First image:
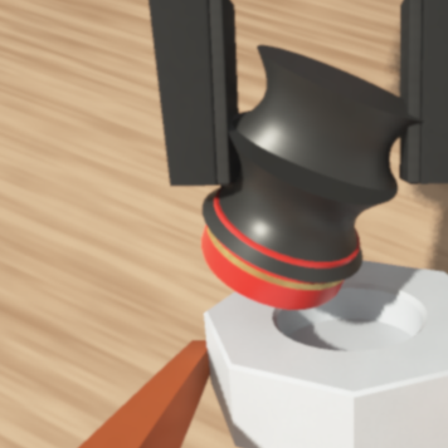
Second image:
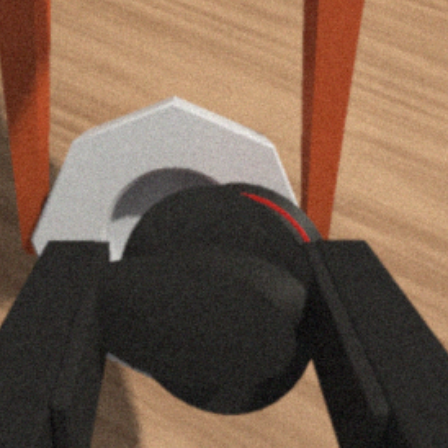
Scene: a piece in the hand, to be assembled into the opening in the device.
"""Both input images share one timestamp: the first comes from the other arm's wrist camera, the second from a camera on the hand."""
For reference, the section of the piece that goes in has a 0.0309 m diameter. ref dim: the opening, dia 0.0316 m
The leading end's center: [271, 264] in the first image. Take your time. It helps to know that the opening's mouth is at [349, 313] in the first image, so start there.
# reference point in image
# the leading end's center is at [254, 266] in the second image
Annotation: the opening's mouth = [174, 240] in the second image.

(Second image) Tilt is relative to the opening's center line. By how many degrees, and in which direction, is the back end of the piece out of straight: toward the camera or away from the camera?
14°, toward the camera

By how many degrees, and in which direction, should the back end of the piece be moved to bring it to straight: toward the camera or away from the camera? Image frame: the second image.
14°, away from the camera

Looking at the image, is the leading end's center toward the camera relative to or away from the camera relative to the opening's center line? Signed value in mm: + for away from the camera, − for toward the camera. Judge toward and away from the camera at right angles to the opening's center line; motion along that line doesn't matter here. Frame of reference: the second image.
4

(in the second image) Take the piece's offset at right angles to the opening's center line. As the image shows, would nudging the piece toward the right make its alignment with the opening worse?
Yes

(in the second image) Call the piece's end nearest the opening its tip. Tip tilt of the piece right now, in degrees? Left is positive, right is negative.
-21°

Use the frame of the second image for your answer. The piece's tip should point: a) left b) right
a
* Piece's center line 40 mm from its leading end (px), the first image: [341, 91]
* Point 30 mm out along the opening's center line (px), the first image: [349, 177]
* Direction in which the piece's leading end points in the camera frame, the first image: [-0.38, 0.78, 0.49]
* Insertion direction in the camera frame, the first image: [0.00, 0.93, 0.37]
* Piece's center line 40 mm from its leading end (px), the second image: [179, 315]
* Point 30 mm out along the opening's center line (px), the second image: [171, 299]
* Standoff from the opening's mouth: 11 mm
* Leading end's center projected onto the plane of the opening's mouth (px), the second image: [248, 248]
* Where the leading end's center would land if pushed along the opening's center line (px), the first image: [273, 310]

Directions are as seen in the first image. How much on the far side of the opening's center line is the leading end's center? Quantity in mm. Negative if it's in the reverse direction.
2

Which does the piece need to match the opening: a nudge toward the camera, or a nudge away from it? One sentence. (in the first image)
It needs a nudge toward the camera.
